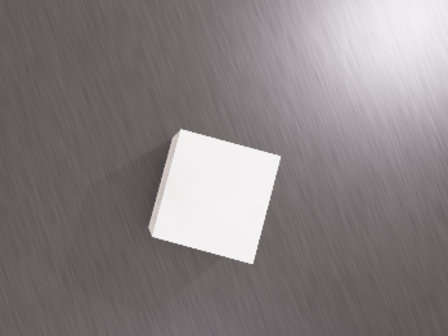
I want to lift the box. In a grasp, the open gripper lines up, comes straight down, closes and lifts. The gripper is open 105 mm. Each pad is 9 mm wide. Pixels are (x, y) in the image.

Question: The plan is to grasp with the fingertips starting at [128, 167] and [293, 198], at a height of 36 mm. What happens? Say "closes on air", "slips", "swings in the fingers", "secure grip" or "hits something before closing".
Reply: secure grip
